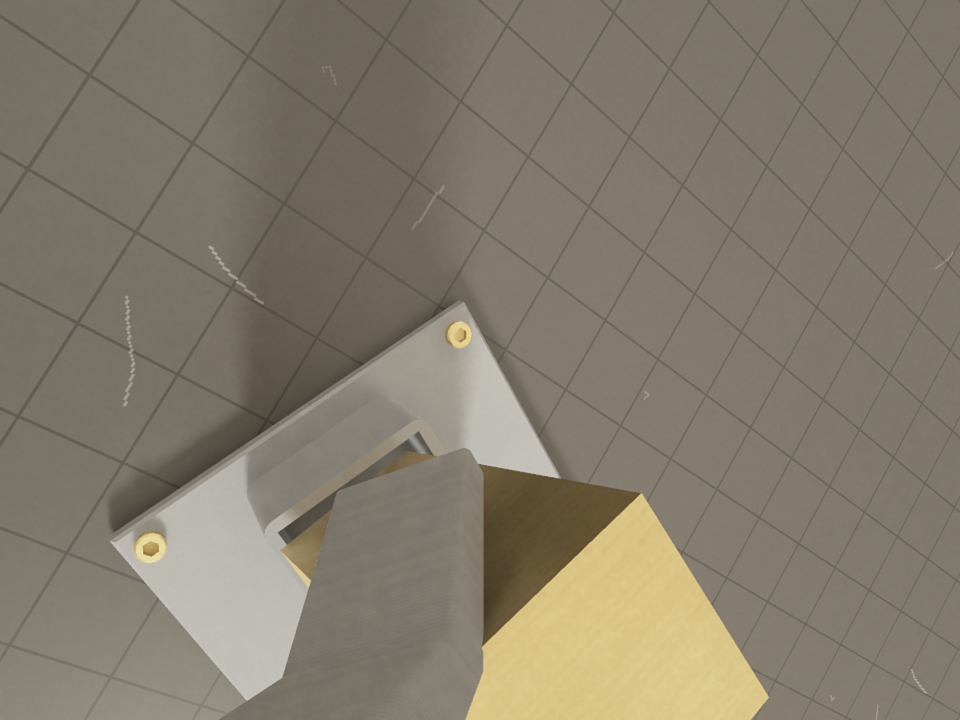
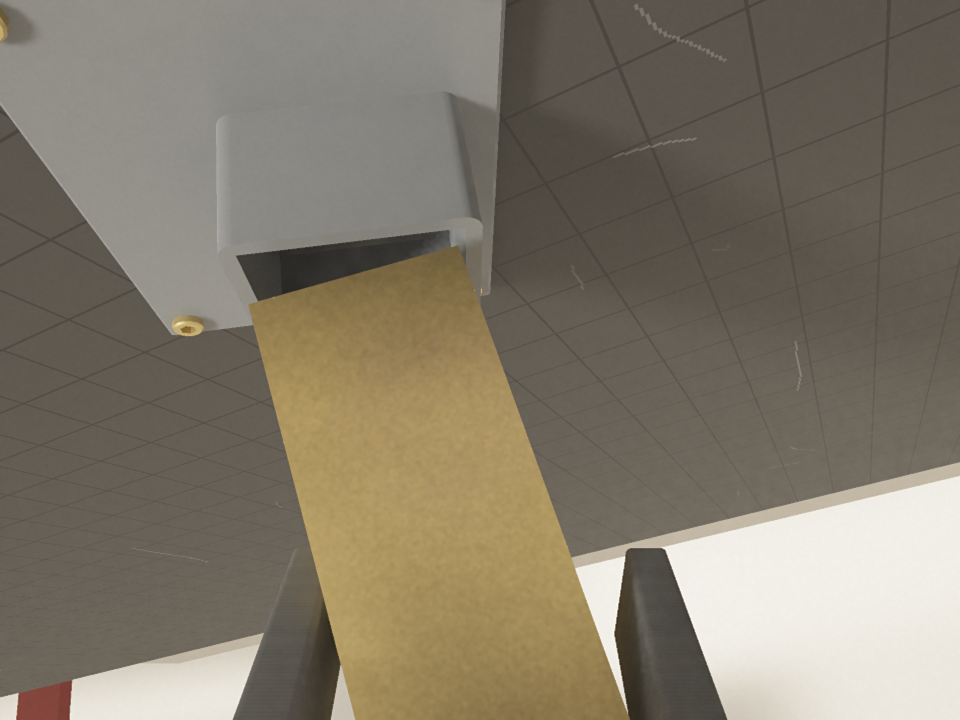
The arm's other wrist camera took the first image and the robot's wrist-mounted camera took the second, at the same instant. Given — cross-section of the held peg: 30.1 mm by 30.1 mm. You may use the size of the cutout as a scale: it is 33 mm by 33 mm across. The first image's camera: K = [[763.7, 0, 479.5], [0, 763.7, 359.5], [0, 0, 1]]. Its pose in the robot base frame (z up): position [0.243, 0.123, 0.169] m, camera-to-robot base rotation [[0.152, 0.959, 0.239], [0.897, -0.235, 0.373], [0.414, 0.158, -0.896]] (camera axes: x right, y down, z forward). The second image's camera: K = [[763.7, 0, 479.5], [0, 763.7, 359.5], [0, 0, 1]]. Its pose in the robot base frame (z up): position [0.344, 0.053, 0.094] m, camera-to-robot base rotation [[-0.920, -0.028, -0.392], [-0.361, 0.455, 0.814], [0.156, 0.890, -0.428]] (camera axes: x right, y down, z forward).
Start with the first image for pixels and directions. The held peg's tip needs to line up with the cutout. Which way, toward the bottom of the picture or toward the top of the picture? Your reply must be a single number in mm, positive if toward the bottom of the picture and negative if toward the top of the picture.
-1.3
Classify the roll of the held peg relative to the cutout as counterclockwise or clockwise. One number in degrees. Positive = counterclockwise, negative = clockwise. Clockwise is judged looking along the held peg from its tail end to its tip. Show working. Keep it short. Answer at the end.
Across its tip, its midline runs from [326, 611] to [446, 509]
Matched to the cutout, that would run from [326, 611] to [446, 509]
So it's rolled about 0°
Answer: 0
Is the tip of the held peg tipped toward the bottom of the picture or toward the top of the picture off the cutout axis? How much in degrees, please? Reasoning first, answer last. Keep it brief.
Tip at [388, 558]
50 mm back along its center line: [502, 627]
If it were straight, that would be at [500, 701]
The difference has a component of 68.2 px toward the top of the picture
At about 6.69 px/mm, that's 68.2 / 6.69 = 10.2 mm
Its tail end leans asin(10.2 / 50) = 12° that way, so its tip points toward the bottom of the picture
Answer: down, 12°
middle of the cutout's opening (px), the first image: [392, 542]
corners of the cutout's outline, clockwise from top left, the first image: [277, 532], [418, 431], [493, 550], [366, 651]
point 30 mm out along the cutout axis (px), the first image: [448, 609]
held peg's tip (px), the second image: [366, 315]
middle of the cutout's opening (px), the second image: [365, 299]
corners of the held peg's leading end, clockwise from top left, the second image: [248, 304], [458, 245], [456, 324], [291, 373]
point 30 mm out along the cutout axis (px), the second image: [384, 475]
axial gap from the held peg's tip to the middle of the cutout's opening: 4.4 mm
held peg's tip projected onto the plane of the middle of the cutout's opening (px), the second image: [363, 291]
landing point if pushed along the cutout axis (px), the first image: [382, 550]
